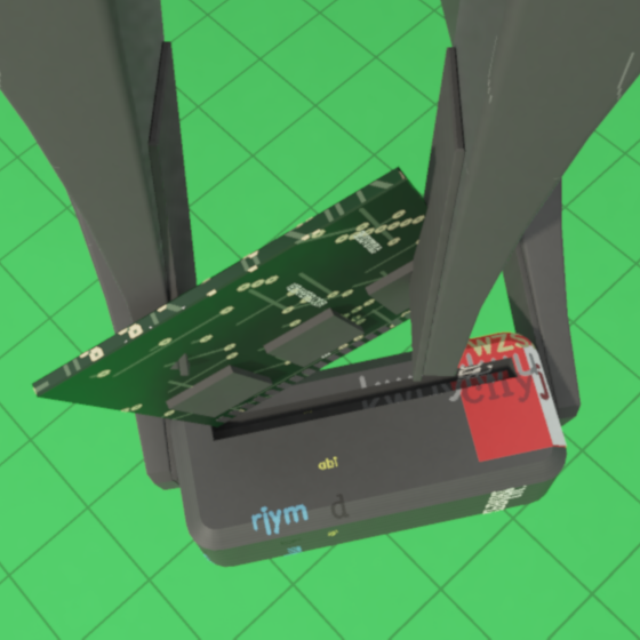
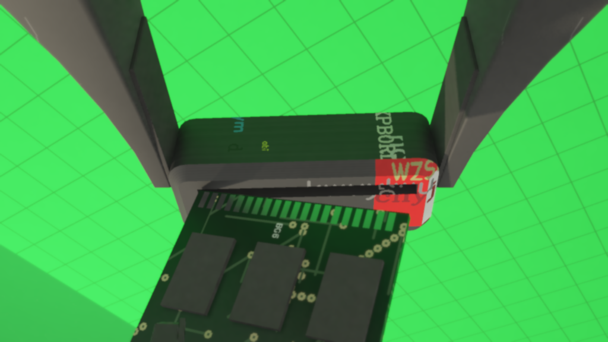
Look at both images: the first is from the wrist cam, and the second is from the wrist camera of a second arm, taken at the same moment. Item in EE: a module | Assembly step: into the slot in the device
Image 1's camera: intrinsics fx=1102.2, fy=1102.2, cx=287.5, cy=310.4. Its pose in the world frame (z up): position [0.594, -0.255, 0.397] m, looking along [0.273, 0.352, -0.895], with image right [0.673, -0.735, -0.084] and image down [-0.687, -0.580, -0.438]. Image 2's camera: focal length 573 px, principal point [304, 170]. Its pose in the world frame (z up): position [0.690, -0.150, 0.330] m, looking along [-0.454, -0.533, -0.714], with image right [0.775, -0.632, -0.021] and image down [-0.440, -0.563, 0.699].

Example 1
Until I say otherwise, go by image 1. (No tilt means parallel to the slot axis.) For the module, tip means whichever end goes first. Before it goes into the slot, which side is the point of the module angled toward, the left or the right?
It's angled toward the right.
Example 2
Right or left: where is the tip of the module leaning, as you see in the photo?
right
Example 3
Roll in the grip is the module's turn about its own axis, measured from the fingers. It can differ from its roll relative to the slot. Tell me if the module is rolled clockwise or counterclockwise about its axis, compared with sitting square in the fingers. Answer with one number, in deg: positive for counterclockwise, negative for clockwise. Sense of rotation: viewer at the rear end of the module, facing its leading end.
28.2
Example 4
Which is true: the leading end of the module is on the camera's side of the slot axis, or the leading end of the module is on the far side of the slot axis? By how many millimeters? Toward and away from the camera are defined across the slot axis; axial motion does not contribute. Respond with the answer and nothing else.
Far side, 4.8 mm
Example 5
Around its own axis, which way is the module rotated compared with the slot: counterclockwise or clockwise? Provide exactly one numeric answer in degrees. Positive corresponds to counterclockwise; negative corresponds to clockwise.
12.9
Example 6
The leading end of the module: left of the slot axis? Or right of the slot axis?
Left
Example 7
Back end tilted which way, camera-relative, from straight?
Toward the camera.
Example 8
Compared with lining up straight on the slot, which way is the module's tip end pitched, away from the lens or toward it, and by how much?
Away from the lens, 13.1°
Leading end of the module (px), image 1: [344, 349]
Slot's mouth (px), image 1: [363, 398]
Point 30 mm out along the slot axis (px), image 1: [364, 318]
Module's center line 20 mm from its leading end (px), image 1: [301, 329]
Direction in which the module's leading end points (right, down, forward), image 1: [0.31, 0.16, 0.94]
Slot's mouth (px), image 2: [307, 191]
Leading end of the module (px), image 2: [297, 202]
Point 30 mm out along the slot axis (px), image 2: [306, 328]
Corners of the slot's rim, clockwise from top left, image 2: [196, 189], [418, 183], [416, 194], [199, 199]
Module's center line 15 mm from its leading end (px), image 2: [272, 274]
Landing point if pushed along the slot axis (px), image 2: [298, 174]
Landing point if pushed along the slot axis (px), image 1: [345, 367]
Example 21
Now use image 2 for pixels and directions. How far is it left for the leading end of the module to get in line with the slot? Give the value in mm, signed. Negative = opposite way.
-1.9
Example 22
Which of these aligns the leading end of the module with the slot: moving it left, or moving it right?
Right
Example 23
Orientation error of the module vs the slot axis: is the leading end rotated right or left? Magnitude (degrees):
Right, 16.3 degrees
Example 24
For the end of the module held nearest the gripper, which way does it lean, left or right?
left
